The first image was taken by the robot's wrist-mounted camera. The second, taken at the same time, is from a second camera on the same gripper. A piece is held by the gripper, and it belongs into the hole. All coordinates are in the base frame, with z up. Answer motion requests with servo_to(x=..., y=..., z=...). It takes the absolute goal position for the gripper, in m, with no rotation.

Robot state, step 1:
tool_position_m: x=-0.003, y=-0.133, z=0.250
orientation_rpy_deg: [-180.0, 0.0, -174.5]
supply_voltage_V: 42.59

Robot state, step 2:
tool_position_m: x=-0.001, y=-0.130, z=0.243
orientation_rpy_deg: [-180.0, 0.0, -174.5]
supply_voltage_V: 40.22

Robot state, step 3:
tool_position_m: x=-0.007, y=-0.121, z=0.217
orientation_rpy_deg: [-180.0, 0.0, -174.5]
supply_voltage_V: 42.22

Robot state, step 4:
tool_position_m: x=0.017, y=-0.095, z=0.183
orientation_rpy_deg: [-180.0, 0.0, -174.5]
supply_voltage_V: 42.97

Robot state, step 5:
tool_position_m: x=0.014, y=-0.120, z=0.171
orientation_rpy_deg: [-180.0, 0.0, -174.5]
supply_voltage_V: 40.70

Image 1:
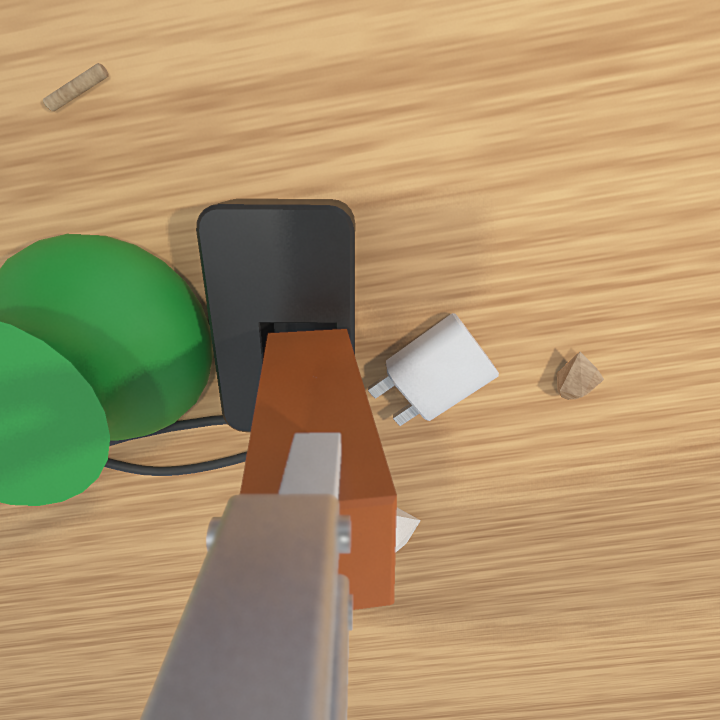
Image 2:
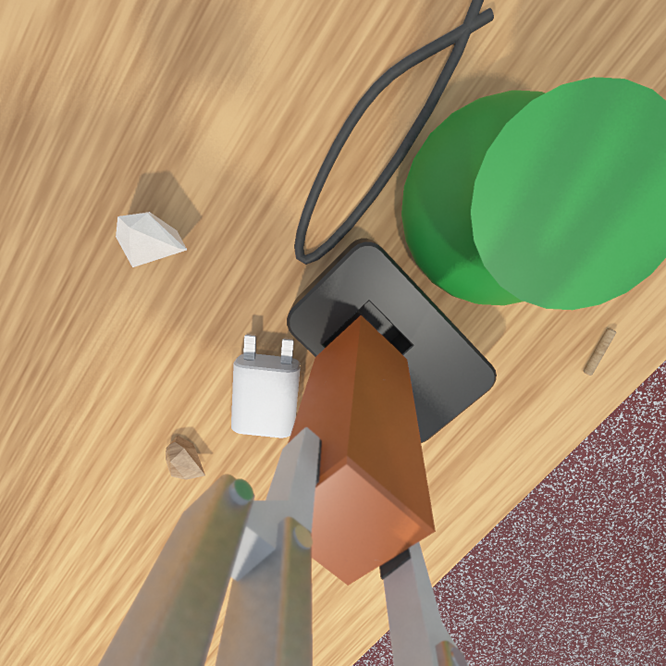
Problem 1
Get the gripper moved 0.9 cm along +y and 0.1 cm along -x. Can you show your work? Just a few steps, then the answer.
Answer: Now at x=0.014, y=-0.120, z=0.171
Move by x=-0.001, y=0.009, z=0.000
x: 0.014 - 0.001 = 0.013
y: -0.120 + 0.009 = -0.111
z: 0.171 + 0.000 = 0.171
Answer: servo_to(x=0.013, y=-0.111, z=0.171)
